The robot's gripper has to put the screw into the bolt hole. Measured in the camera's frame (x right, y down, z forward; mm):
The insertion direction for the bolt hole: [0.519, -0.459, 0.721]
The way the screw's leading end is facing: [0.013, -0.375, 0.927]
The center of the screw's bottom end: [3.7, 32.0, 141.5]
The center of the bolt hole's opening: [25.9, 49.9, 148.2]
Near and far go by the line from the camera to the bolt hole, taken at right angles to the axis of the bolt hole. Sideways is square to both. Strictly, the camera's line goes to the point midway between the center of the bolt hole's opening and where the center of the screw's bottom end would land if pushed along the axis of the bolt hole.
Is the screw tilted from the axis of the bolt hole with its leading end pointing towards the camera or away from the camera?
away

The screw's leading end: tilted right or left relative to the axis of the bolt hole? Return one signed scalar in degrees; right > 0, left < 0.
-24

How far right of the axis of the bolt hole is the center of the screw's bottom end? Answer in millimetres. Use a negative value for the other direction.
-26.0

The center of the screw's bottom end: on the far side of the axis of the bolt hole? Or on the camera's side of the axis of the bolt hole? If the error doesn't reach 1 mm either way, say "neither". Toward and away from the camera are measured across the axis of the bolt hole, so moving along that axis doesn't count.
camera's side
